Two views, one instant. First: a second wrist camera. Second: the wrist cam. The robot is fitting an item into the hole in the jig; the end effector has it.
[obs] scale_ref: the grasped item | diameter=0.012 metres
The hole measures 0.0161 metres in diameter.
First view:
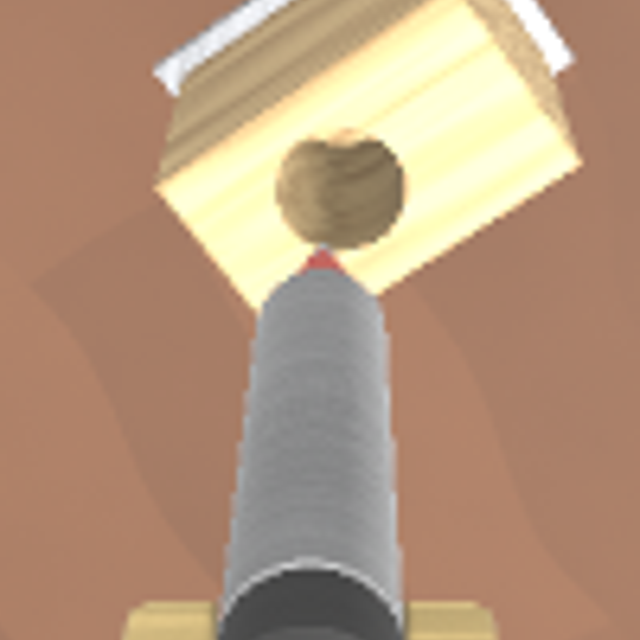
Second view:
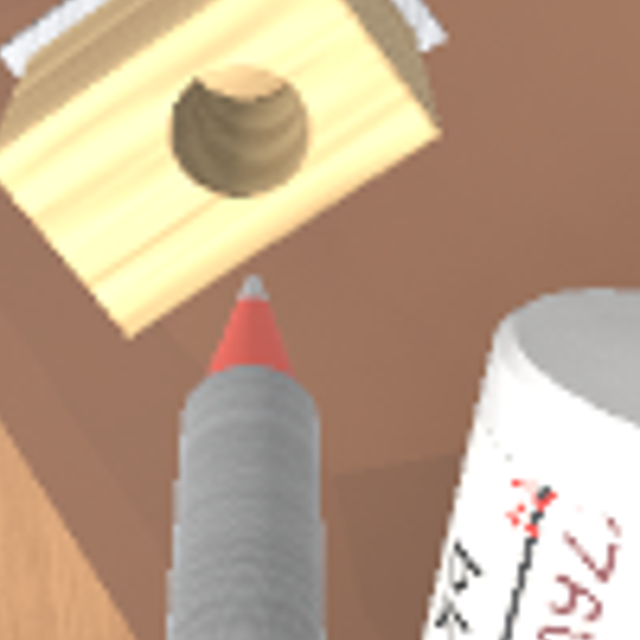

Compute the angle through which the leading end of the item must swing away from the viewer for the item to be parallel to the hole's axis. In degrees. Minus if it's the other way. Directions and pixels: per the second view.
5.9

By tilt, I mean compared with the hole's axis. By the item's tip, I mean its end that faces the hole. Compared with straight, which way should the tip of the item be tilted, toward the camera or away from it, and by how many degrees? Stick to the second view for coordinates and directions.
Away from the camera, 5.9°

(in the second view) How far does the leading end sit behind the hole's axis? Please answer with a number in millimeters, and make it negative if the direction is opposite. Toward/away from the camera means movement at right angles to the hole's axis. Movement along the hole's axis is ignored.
5
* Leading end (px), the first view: (323, 249)
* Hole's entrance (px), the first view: (340, 190)
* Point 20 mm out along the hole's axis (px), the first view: (340, 251)
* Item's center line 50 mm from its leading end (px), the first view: (317, 412)
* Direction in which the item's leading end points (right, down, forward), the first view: [0.00, -0.45, 0.89]
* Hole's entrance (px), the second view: (239, 131)
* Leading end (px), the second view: (253, 279)
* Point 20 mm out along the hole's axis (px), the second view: (237, 187)
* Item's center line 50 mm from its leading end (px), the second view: (247, 566)
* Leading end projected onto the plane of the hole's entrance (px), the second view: (255, 176)
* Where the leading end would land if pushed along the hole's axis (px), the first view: (326, 148)
